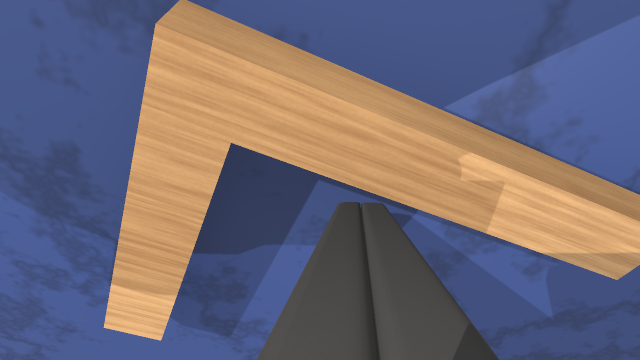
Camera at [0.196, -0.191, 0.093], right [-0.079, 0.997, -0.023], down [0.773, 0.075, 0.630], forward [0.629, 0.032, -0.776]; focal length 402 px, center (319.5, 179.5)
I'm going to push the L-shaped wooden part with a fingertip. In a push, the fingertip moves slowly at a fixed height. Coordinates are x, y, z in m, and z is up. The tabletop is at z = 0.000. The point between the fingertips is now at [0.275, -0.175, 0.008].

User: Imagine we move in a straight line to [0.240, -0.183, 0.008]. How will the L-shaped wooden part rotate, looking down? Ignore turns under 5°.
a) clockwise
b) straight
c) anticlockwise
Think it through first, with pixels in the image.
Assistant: The push goes from [360, 210] to [347, 99].
In the image, it goes mostly up.
The center of mass is at [310, 193].
The push's line passes right of the center of mass.
Pushing up, right of the center of mass, turns it counterclockwise.
Answer: c

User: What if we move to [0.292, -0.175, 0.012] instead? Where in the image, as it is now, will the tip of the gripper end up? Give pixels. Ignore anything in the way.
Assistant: [352, 260]

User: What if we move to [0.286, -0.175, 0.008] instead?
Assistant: [352, 236]

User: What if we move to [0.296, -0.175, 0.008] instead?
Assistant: [351, 258]
